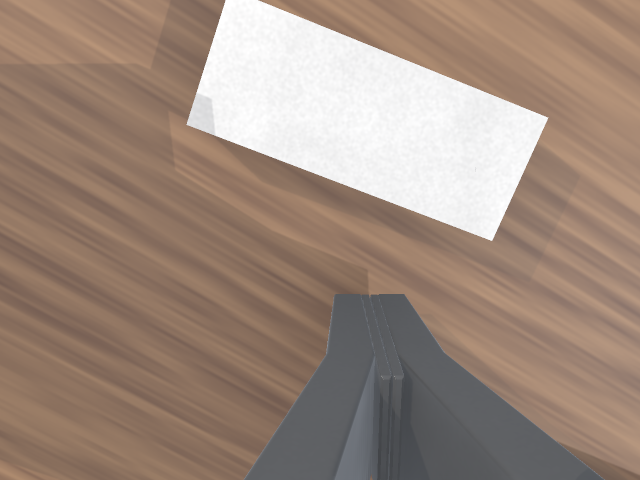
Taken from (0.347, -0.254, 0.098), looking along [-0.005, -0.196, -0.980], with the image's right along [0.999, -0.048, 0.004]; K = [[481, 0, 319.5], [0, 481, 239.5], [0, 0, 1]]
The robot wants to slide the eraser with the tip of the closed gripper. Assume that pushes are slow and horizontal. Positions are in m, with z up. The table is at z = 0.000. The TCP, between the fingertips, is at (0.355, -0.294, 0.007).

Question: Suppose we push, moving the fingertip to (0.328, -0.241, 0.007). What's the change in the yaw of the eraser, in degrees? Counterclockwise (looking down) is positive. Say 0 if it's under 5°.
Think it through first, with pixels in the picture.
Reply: The push goes from (368, 344) to (206, 76).
In the picture, it goes mostly up.
The center of mass is at (363, 122).
The push's line passes left of the center of mass.
Pushing up, left of the center of mass, turns it clockwise.
Answer: -27

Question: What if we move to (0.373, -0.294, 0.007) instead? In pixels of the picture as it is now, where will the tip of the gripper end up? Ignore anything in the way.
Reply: (456, 340)
